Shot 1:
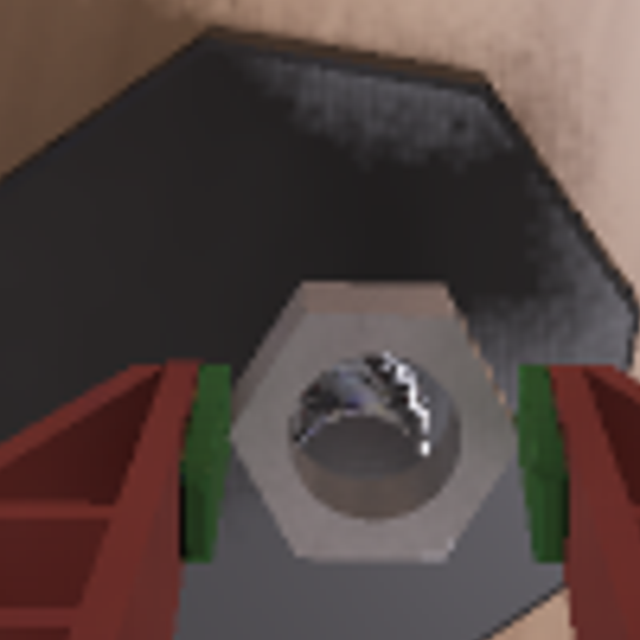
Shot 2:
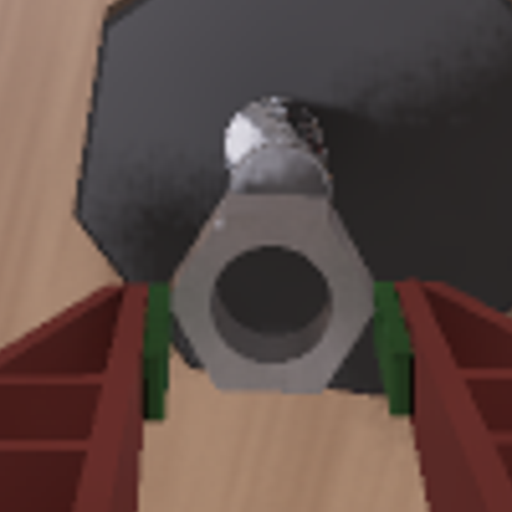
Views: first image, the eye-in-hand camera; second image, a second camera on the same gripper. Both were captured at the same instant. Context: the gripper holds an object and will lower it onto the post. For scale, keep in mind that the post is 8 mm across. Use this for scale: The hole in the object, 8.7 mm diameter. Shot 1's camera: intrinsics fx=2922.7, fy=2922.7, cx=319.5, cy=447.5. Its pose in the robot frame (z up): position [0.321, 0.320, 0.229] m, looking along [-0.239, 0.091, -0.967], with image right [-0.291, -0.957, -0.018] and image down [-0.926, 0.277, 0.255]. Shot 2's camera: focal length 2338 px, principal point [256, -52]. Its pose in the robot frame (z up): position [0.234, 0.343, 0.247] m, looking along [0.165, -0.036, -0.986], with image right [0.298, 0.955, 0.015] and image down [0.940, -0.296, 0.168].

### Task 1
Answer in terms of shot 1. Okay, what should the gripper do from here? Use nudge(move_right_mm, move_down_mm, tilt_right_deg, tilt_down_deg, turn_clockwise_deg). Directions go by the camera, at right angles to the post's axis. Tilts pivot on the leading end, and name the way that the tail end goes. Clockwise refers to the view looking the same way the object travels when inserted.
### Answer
nudge(-0.5, 5.3, -3, -2, 0)
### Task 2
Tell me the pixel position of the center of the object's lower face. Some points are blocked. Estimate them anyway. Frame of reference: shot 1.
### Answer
[368, 401]
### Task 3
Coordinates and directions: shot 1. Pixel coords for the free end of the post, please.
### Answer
[359, 478]
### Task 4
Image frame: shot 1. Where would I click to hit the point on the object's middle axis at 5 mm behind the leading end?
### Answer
[373, 428]
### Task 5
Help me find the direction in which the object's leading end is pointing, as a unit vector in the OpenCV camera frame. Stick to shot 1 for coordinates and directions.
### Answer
[-0.04, -0.29, 0.96]
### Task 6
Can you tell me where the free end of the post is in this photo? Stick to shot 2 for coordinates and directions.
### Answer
[278, 193]
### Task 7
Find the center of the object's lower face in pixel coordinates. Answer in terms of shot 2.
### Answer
[274, 278]
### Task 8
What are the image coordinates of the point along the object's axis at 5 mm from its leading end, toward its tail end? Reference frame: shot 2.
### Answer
[272, 297]
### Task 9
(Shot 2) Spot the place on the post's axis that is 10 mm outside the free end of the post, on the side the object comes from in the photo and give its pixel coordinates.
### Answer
[282, 231]
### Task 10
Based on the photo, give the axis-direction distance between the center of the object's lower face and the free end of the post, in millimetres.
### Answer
4.2
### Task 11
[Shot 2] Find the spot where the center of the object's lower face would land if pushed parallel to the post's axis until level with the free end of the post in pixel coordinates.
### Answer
[273, 261]
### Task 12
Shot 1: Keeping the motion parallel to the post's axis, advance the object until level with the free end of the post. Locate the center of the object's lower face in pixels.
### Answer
[368, 383]
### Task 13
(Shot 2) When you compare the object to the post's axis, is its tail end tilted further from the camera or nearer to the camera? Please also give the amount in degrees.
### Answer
2° nearer
